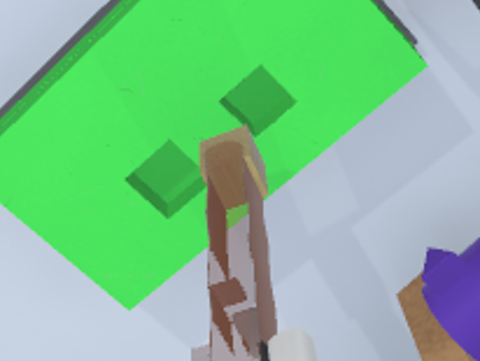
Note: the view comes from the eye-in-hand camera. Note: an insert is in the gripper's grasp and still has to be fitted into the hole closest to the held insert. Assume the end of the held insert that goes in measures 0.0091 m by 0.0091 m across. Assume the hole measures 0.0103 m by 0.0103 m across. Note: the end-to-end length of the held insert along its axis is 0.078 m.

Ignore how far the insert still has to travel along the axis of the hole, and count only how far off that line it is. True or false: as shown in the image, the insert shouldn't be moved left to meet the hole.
True
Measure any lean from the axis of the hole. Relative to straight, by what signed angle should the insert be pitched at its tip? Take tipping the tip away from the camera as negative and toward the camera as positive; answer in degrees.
-8°
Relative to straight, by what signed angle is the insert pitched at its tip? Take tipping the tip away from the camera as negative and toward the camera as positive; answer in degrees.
+8°
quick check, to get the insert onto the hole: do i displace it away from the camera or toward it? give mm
toward the camera, 4.1 mm
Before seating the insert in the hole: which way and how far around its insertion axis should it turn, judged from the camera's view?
counterclockwise 20°
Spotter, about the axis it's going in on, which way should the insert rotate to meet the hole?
Counterclockwise
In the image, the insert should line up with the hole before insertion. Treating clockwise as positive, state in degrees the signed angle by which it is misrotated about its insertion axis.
+20°
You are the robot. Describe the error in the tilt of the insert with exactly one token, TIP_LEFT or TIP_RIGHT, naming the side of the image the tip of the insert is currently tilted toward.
TIP_RIGHT
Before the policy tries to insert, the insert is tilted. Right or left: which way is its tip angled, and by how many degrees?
Right, 3 degrees
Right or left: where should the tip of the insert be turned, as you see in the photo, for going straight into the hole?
left
